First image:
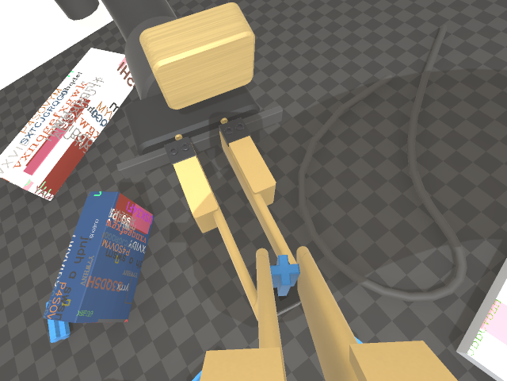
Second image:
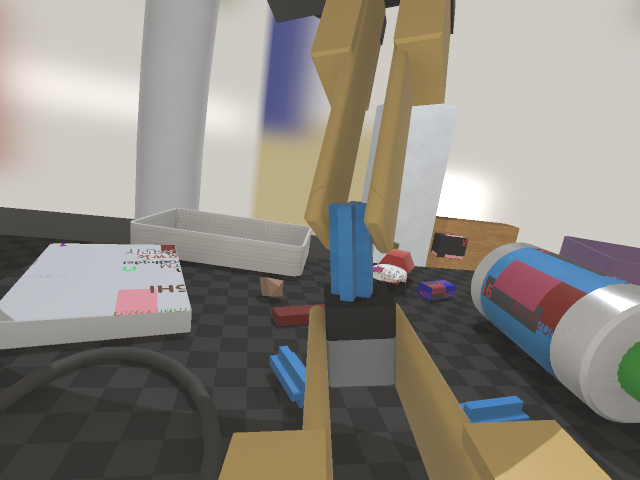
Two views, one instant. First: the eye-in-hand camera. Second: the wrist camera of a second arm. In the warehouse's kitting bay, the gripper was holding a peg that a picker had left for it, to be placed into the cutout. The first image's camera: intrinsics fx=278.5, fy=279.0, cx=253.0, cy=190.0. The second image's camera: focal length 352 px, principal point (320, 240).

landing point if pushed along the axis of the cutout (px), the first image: (280, 283)

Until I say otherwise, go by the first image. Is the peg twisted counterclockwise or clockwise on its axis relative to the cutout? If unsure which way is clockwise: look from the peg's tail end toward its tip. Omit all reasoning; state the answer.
clockwise

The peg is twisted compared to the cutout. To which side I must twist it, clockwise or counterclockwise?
Counterclockwise
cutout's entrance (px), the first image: (278, 286)
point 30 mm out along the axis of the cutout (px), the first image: (282, 272)
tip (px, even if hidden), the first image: (280, 283)
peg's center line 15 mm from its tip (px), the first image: (282, 276)
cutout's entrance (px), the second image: (357, 293)
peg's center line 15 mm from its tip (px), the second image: (351, 249)
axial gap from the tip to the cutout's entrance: 0.2 mm
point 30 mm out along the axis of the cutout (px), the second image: (355, 200)

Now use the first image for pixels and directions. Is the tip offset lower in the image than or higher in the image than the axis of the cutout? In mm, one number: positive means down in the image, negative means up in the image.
-1.5
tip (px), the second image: (352, 294)
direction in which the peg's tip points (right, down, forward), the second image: [0.04, 0.97, 0.23]

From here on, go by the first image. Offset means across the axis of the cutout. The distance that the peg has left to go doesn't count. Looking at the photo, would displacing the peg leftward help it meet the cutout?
Yes

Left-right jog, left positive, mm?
1.2 mm
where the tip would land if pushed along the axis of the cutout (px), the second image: (352, 294)

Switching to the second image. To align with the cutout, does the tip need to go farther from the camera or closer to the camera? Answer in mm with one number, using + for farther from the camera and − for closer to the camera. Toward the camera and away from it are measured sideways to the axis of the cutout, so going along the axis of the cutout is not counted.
1.0
